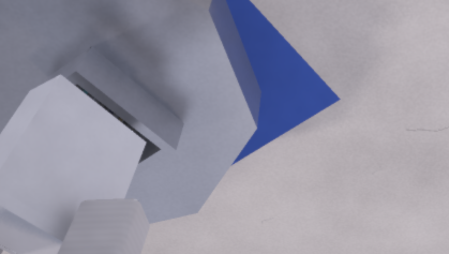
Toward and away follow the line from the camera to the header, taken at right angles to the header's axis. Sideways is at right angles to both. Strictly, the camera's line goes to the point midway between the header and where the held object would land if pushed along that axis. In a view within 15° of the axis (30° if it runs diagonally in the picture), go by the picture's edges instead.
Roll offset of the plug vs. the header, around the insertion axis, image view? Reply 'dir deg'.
cw 4
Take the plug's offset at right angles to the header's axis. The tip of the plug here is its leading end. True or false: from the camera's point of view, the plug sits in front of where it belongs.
True
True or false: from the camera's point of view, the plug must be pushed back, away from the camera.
True
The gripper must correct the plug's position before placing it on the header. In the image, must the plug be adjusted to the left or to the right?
To the right
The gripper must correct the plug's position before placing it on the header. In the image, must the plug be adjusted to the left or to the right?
To the right
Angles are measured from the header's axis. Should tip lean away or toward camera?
away
